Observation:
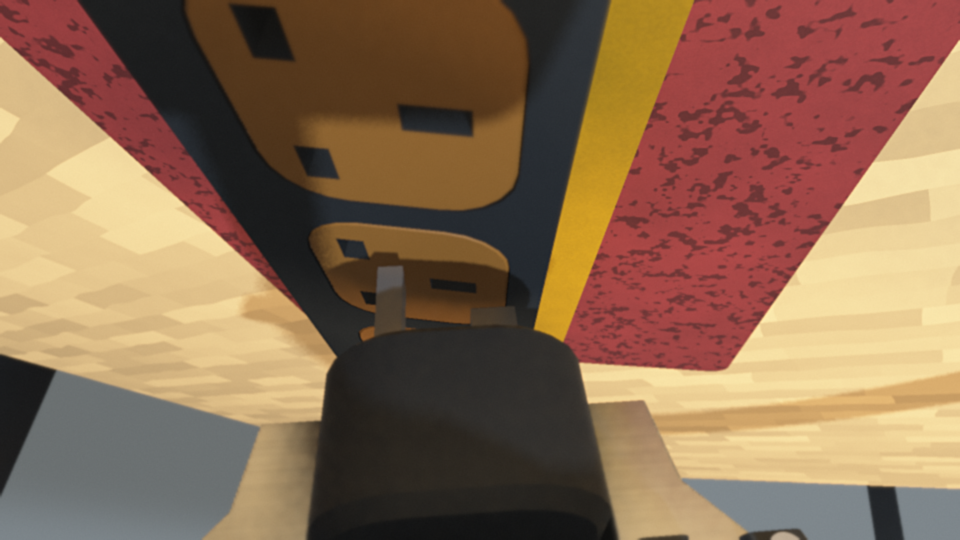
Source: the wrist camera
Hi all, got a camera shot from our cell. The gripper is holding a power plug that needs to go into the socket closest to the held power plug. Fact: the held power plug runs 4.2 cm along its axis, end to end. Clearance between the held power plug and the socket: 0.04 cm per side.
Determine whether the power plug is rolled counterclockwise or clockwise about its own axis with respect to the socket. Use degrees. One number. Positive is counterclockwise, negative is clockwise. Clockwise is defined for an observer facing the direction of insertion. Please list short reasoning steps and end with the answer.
Across its leading end, its midline runs from (387, 317) to (513, 310)
Matched to the socket, that would run from (387, 317) to (513, 310)
So it's rolled about 0°
Answer: 0

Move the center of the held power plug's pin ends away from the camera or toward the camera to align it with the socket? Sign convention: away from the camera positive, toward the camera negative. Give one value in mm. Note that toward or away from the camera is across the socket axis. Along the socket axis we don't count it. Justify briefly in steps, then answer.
Leading end at (451, 314), socket at (414, 281)
Gap along the axis ≈ 6.2 mm
Pushed straight in, it lands at (455, 283)
Its miss has a component of 4.8 px toward the camera
Scale that way ≈ 2.14 px/mm
Offset = 4.8 / 2.14 = 2.2 mm
Answer: 2.2

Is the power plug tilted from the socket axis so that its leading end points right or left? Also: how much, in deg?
Left, 8°

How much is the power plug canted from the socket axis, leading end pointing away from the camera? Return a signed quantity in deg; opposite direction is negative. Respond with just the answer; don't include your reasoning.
18
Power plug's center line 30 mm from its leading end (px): (459, 474)
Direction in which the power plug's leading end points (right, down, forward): [-0.07, -0.74, 0.67]
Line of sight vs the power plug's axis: 52°
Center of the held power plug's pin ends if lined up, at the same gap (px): (408, 311)
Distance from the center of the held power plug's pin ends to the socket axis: 8.1 mm
